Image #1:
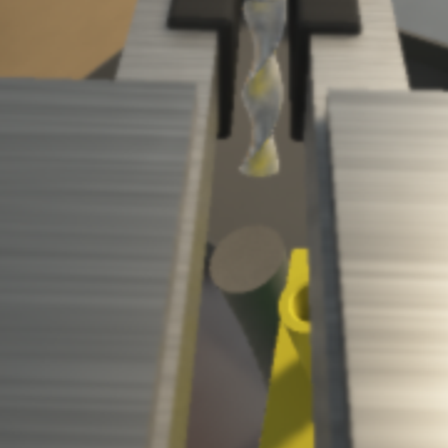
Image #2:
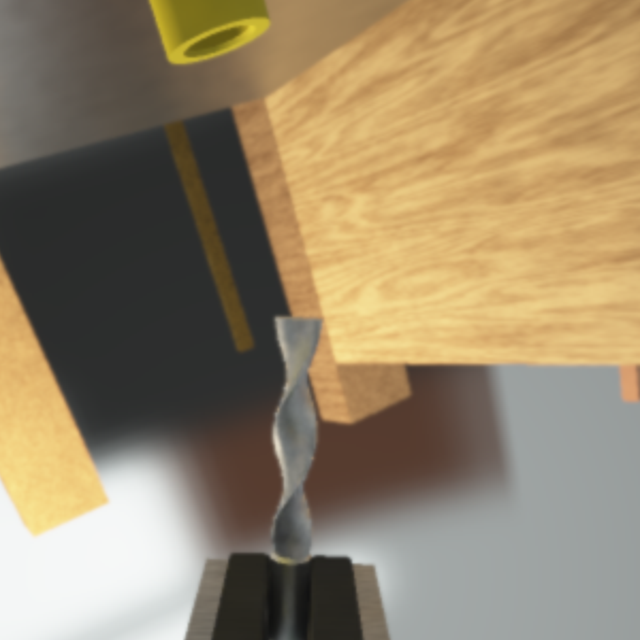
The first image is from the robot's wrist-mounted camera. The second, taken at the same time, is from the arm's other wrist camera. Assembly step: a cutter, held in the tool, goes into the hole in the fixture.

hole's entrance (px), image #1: (311, 300)
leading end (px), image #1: (259, 169)
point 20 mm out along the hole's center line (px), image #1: (282, 232)
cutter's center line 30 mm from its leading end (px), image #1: (264, 35)
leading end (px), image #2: (299, 318)
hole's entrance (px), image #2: (219, 41)
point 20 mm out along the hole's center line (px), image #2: (268, 213)
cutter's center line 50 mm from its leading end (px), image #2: (288, 609)
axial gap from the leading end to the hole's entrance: 34 mm
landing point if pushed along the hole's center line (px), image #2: (220, 44)
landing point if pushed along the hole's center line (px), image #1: (310, 292)
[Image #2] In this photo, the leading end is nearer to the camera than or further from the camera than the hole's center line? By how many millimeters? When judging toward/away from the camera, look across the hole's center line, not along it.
further, 2 mm
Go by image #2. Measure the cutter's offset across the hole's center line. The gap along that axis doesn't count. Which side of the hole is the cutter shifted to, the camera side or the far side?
The far side, 2 mm.
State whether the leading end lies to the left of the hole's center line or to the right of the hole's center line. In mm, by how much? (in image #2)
0 mm
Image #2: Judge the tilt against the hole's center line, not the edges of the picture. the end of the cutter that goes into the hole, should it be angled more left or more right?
left
